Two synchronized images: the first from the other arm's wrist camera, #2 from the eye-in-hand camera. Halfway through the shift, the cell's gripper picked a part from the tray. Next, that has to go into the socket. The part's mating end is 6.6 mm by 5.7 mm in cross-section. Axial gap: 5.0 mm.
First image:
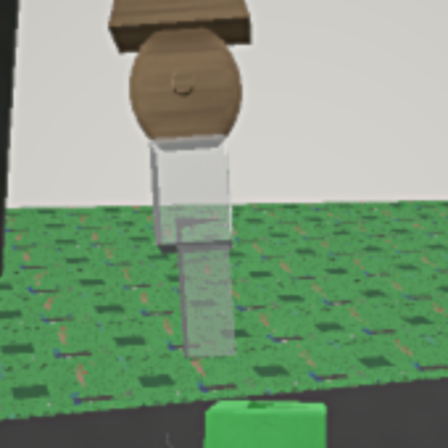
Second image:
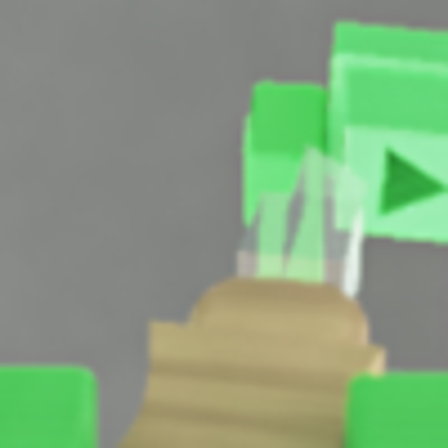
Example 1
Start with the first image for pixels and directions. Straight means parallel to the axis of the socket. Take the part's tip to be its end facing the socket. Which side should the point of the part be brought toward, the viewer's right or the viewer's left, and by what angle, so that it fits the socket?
The viewer's left, 5.3°
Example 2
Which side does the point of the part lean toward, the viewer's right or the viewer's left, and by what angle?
The viewer's right, 5.3°
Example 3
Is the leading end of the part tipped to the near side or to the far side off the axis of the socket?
Near side
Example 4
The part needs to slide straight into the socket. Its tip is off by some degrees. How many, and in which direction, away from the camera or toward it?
4.3 degrees, toward the camera.
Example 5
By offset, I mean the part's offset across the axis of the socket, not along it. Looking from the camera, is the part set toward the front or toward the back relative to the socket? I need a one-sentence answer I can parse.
It is set toward the back.
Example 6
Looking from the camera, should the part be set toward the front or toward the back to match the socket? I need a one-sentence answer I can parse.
It should be set toward the front.
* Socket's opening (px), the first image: [268, 405]
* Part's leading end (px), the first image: [203, 357]
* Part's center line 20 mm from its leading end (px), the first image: [192, 186]
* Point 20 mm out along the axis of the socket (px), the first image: [272, 225]
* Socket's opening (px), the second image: [405, 185]
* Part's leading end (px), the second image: [327, 177]
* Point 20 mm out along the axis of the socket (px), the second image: [410, 293]
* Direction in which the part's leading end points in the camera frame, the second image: [0.18, -0.24, 0.95]
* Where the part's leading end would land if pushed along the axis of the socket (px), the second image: [328, 154]
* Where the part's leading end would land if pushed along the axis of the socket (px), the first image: [202, 401]
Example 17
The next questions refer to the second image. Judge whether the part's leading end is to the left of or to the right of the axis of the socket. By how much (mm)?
7.4 mm left
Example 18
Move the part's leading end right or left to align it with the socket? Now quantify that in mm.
7.4 mm right
